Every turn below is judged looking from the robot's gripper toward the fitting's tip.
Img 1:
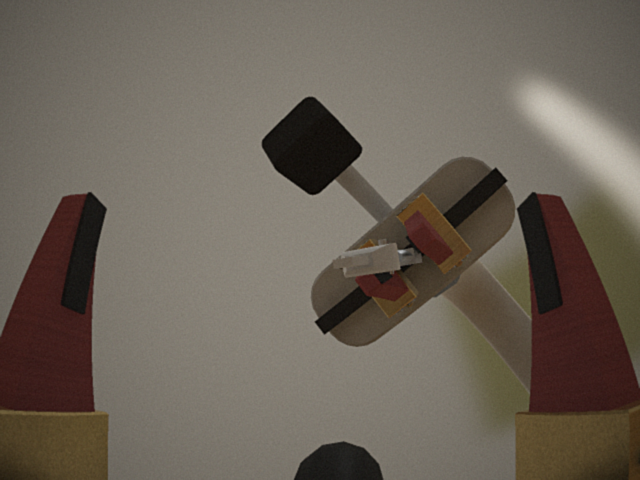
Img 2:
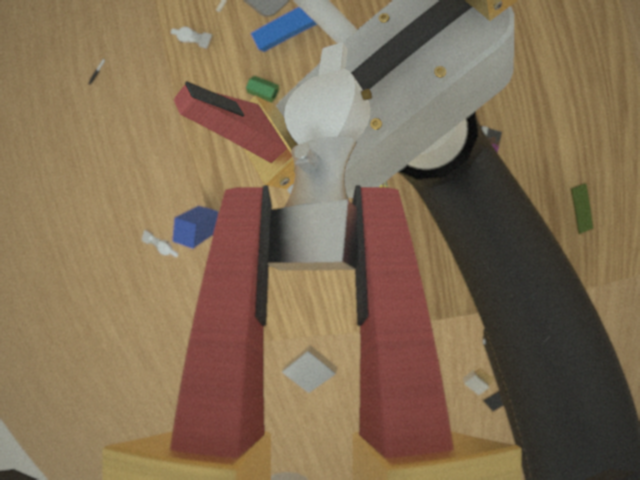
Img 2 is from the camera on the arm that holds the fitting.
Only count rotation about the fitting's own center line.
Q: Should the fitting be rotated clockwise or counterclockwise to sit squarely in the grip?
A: Clockwise
